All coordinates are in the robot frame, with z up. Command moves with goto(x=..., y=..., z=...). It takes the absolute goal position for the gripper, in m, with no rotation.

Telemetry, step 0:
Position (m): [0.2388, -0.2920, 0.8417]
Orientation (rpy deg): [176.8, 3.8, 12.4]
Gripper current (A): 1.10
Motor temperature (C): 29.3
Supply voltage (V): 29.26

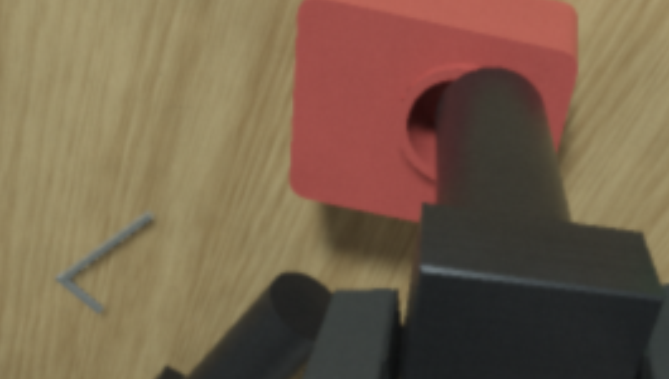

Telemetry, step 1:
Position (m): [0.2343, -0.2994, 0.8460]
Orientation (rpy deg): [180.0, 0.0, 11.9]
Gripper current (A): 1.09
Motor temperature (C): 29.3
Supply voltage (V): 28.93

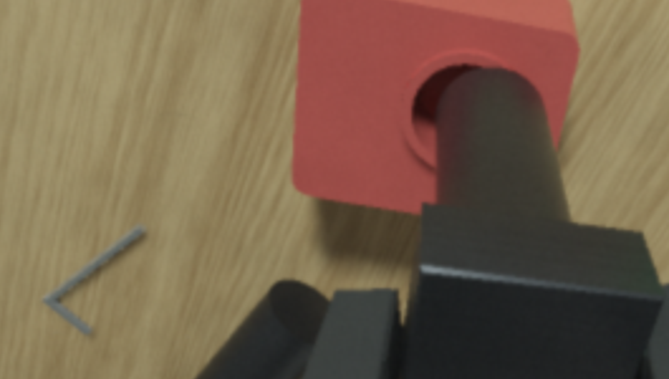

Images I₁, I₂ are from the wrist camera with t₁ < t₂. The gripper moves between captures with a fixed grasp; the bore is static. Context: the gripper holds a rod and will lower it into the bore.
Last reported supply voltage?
28.93 V

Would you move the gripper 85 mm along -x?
goto(x=0.1493, y=-0.2994, z=0.8460)
